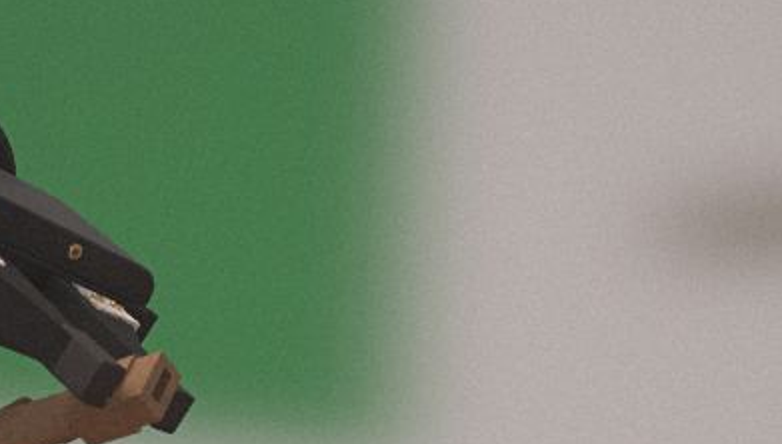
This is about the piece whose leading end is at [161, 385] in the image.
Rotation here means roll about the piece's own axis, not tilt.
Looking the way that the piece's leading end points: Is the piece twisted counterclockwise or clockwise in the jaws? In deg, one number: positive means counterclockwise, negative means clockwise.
30
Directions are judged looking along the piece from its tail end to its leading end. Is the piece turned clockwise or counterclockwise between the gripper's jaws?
counterclockwise
